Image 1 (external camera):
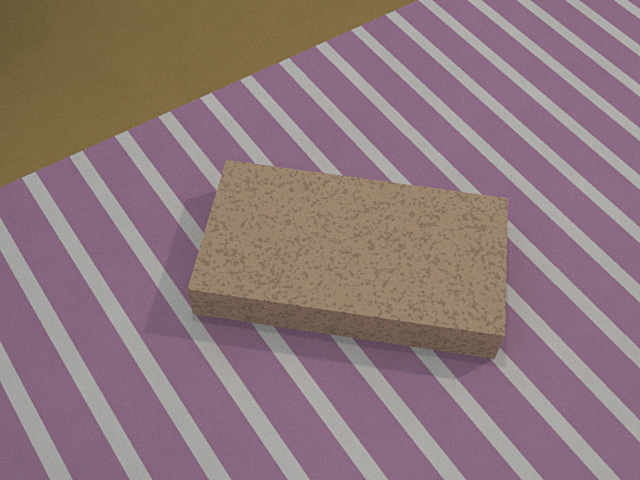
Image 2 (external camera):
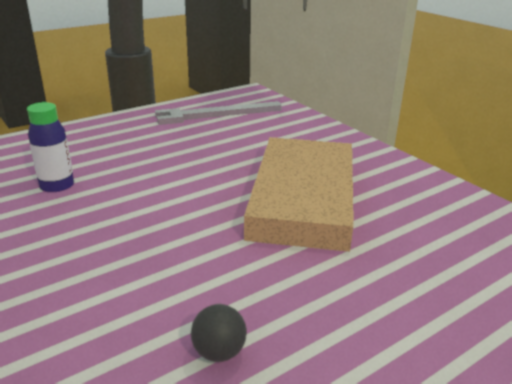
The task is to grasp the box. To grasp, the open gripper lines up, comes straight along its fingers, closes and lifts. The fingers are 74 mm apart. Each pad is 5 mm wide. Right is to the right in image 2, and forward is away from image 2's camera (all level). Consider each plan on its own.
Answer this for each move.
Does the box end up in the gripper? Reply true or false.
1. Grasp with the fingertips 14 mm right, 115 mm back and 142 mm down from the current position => false
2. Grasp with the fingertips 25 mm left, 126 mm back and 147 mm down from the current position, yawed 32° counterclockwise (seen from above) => false
